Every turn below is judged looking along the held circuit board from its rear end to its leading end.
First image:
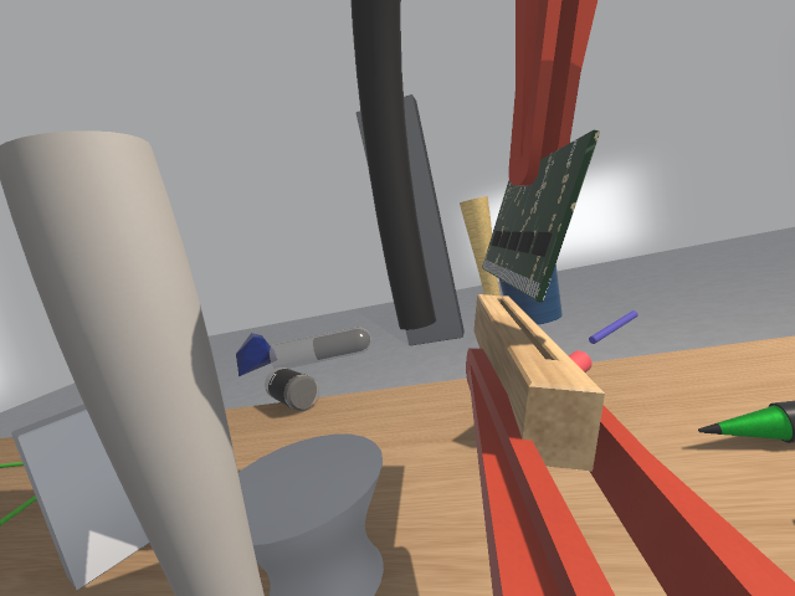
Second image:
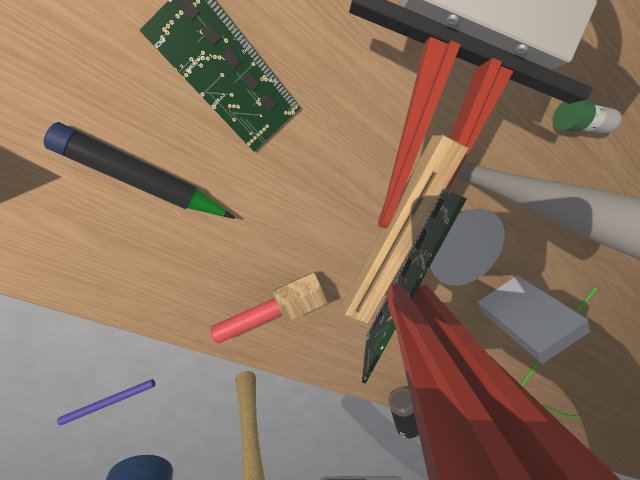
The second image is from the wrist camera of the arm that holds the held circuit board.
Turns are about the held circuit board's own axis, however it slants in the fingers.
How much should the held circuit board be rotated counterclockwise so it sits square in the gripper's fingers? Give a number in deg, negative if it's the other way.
21
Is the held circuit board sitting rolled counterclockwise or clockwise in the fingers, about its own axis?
Clockwise
